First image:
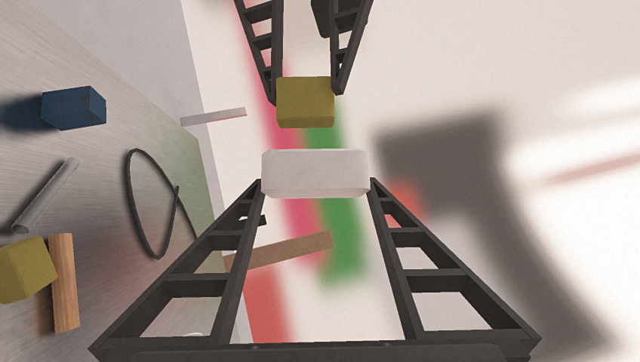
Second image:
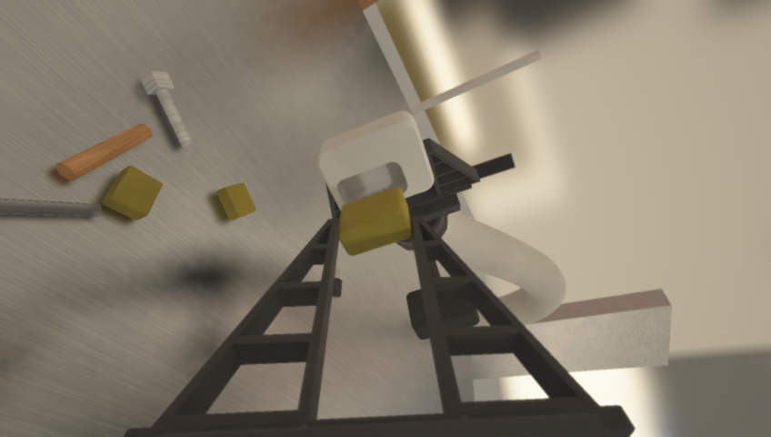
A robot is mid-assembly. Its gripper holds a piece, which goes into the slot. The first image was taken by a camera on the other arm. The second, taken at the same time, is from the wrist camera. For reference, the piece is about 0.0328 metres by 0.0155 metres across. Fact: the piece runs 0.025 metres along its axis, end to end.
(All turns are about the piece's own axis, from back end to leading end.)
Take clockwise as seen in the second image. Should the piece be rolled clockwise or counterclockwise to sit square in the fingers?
Clockwise
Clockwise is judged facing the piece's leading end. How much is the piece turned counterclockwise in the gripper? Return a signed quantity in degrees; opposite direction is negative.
-20
